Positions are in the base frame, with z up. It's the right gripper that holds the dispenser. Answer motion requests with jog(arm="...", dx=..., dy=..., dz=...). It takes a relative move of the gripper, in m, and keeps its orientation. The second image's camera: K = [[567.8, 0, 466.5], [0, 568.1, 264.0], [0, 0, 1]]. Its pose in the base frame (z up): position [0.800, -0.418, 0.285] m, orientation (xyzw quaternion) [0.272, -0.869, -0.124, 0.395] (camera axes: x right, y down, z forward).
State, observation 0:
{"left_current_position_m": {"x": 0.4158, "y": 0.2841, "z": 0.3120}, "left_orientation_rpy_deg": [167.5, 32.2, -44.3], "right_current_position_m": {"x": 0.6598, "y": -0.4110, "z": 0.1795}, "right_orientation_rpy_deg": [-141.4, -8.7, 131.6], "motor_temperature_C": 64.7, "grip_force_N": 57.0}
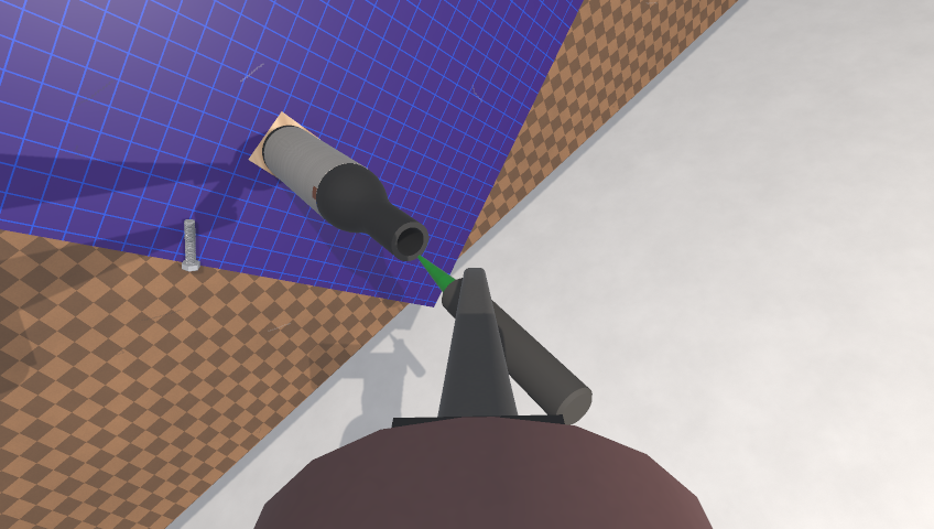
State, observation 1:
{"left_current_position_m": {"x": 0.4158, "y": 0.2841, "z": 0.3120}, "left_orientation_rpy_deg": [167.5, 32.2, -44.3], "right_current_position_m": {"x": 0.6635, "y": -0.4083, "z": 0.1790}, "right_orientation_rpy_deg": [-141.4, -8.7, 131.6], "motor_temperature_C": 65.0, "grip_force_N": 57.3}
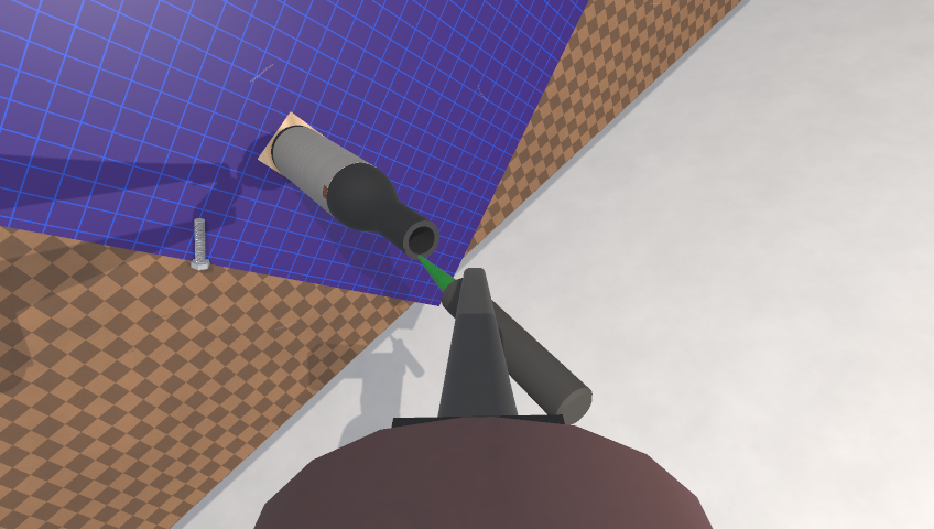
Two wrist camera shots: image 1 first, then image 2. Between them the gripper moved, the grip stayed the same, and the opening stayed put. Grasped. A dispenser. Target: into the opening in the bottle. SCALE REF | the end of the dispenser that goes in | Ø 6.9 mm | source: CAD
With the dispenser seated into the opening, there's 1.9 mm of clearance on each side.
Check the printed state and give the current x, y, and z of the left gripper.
{"x": 0.4158, "y": 0.2841, "z": 0.3120}
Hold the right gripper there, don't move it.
jog(arm="right", dx=0.0000, dy=0.0000, dz=0.0000)
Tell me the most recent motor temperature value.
65.0 C
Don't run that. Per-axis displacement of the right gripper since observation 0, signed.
{"x": 0.0037, "y": 0.0027, "z": -0.0005}
